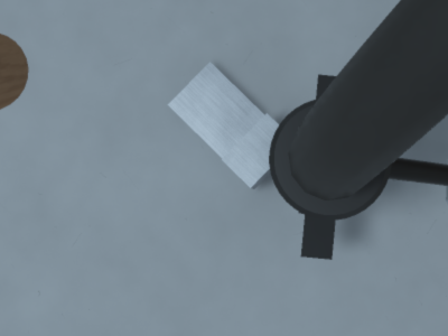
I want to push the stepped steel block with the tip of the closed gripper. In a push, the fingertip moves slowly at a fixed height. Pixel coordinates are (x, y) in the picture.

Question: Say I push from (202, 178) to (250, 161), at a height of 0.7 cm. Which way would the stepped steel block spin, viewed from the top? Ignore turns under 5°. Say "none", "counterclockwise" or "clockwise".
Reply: counterclockwise
